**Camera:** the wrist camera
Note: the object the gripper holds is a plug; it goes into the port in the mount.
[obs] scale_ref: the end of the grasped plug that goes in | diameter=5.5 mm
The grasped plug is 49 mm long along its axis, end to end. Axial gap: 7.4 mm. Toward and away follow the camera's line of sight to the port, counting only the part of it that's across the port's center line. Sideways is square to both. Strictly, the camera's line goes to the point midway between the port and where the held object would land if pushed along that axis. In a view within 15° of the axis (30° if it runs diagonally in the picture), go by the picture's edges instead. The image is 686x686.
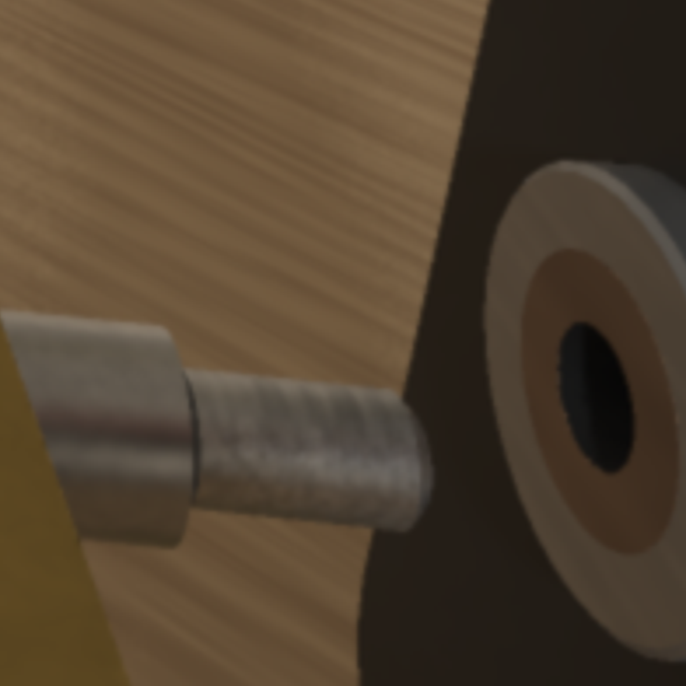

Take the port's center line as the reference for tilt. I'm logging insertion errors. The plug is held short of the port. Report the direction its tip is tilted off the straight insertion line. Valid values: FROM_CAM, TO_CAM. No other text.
TO_CAM
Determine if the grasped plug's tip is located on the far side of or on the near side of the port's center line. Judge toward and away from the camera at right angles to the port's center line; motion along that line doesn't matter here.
far side
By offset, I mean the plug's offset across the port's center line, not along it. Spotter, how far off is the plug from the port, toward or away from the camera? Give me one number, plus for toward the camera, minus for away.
-2.8 mm
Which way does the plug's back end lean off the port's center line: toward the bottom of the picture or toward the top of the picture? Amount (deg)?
3 degrees up
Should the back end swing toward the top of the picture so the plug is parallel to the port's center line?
no
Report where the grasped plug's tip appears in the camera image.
(413, 461)
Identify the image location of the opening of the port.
(595, 396)
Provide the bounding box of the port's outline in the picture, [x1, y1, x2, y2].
[557, 321, 636, 473]
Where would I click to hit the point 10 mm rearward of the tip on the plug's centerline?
(186, 437)
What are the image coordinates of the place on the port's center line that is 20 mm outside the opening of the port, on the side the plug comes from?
(147, 375)
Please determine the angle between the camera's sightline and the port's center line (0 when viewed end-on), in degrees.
61
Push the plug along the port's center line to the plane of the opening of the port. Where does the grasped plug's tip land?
(575, 468)
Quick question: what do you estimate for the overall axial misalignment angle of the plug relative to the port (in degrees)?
5
